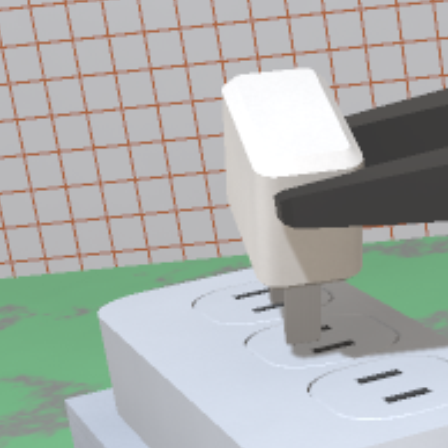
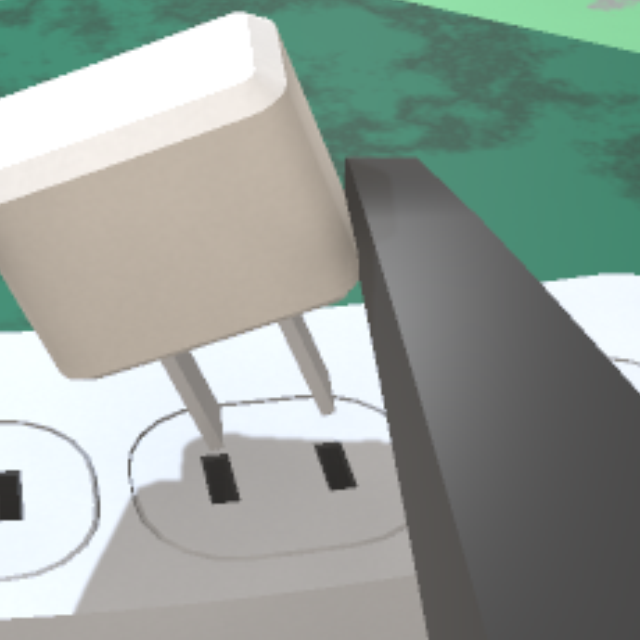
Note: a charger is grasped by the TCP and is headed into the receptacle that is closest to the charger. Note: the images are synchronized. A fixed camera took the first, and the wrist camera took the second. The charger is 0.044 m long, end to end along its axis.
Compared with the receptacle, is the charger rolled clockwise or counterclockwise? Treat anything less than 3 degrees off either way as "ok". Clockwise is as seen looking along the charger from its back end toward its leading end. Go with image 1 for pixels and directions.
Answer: Clockwise
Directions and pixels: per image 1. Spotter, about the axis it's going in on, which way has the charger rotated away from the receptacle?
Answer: Clockwise
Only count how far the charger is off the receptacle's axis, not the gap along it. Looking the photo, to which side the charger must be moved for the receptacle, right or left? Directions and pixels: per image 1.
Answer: Right
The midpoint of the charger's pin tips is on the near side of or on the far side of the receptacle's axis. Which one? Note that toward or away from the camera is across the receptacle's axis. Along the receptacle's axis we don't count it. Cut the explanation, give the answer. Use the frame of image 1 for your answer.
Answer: Near side
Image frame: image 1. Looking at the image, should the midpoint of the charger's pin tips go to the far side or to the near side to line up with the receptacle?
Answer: Far side
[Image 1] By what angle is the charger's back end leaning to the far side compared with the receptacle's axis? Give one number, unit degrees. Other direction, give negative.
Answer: -21.5
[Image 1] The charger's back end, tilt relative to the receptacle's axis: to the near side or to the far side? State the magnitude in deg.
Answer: 21.5 degrees to the near side
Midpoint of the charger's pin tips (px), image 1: (294, 321)
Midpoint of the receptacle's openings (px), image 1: (321, 339)
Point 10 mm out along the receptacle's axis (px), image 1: (313, 287)
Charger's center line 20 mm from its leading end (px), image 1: (293, 229)
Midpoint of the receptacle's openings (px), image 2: (278, 472)
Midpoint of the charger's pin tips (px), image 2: (271, 414)
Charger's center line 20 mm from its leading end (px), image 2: (204, 282)
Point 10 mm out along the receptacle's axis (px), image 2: (282, 402)
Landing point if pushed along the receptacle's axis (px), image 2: (269, 445)
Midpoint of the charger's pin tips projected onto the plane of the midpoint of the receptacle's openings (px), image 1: (298, 344)
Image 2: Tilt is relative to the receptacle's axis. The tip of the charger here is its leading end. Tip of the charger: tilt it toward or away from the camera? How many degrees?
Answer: Toward, 5.7°
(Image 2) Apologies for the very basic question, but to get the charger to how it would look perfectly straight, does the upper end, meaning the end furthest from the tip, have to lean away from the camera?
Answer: Yes
